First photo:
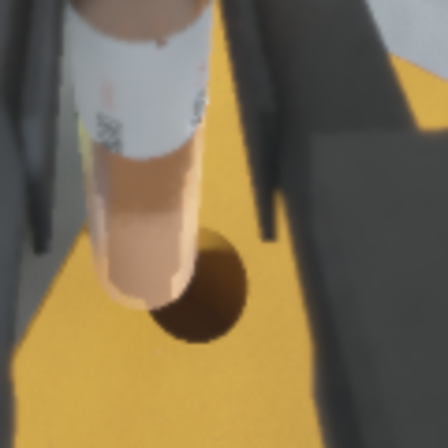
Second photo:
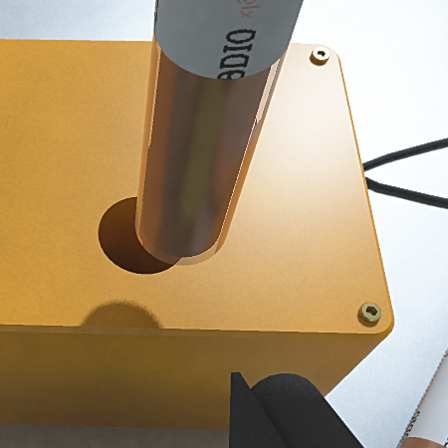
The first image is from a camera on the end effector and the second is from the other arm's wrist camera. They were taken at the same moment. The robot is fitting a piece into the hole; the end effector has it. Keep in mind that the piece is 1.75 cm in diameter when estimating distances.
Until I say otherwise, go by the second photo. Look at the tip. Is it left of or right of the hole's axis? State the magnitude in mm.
right, 7 mm

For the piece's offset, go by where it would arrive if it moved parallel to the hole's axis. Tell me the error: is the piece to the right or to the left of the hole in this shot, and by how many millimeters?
To the right, 7 millimeters

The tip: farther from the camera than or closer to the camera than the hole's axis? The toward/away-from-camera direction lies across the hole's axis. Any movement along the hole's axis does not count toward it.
closer

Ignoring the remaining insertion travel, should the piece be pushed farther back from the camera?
Yes.

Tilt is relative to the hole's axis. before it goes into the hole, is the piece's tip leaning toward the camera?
no

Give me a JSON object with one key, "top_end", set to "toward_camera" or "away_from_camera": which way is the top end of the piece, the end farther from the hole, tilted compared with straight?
{"top_end": "toward_camera"}

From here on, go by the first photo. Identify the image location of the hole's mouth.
(194, 282)

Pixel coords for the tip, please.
(143, 255)

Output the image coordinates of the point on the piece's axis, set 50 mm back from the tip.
(141, 114)

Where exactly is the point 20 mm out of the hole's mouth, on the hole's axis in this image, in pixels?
(198, 249)

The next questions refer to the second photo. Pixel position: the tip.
(180, 226)

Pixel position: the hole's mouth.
(142, 234)

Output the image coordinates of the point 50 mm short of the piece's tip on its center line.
(215, 55)

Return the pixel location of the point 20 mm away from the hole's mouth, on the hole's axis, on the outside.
(155, 183)

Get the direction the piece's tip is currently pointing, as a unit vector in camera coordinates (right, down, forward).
[0.09, 0.44, 0.90]

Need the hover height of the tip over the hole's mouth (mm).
17 mm

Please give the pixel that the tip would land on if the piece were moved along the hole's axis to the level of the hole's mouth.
(166, 268)

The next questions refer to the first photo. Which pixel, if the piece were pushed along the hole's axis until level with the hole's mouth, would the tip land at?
(143, 283)

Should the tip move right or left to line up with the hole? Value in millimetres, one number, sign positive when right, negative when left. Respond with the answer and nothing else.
9
